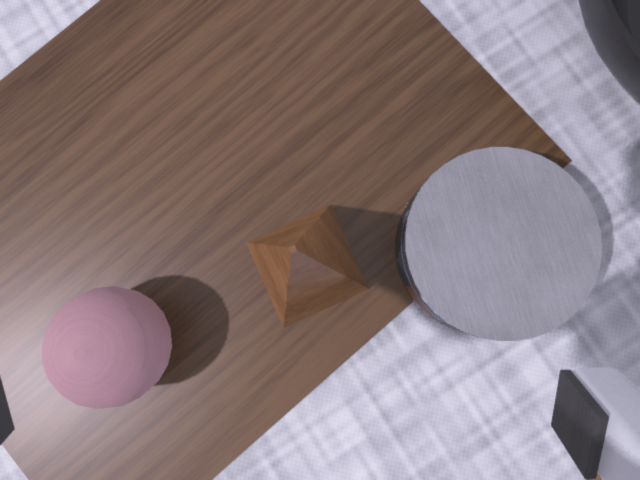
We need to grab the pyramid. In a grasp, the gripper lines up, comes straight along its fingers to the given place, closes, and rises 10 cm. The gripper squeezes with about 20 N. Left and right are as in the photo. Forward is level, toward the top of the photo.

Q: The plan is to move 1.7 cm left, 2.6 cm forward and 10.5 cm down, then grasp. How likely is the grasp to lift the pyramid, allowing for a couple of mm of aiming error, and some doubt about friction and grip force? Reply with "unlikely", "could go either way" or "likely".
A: could go either way
